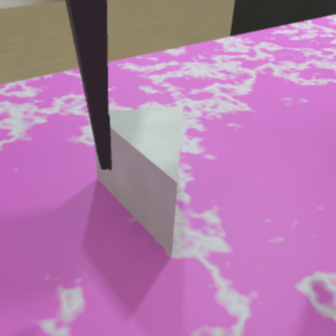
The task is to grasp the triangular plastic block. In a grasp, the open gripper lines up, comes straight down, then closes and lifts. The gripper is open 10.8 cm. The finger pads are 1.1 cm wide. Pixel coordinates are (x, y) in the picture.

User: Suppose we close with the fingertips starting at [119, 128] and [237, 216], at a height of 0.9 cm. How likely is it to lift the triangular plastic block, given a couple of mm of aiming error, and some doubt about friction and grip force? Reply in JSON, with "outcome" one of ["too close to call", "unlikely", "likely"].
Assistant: {"outcome": "too close to call"}
